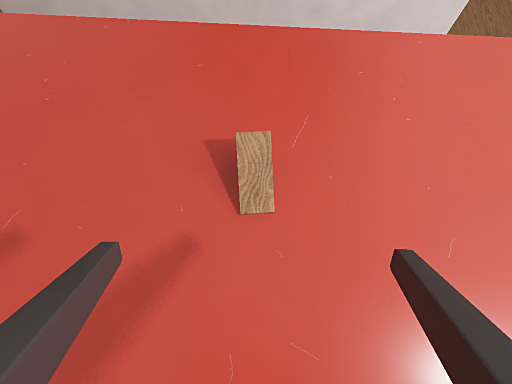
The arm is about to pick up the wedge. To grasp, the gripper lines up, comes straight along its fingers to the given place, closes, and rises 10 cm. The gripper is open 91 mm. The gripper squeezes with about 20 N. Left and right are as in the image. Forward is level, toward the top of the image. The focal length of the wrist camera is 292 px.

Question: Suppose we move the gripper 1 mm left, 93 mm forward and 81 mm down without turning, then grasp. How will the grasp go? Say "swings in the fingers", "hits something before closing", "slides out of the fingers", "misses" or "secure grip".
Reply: secure grip
